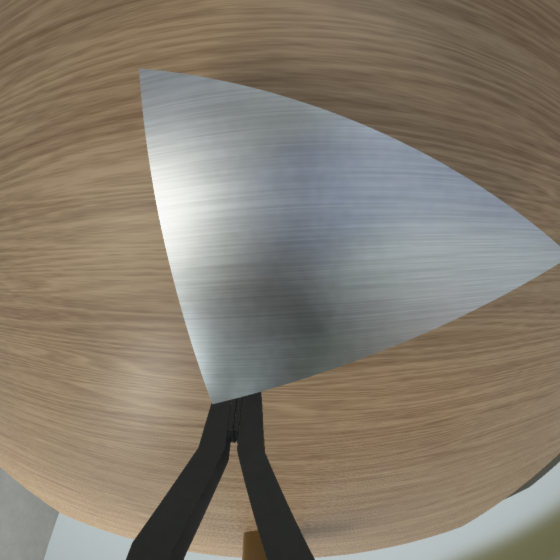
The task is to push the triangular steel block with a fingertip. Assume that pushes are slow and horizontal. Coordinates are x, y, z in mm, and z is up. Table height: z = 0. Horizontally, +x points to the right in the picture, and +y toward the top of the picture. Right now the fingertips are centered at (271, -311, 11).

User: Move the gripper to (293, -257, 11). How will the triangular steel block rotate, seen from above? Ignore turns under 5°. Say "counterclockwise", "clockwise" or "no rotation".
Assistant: clockwise

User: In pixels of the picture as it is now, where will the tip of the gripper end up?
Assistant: (304, 268)

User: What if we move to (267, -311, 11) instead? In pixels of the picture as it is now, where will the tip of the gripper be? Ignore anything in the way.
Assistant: (228, 395)
